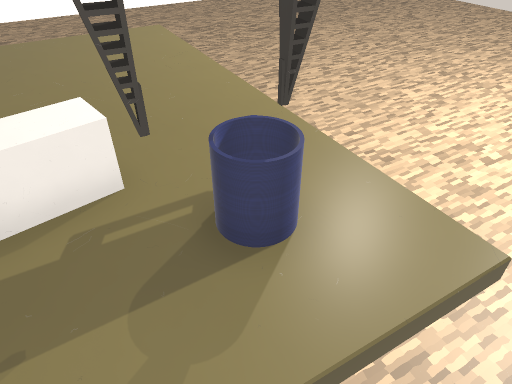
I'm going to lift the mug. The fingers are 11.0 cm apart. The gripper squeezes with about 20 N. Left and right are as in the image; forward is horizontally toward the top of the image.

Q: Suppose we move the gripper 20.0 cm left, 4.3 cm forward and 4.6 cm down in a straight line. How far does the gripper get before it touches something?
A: About 10.0 cm
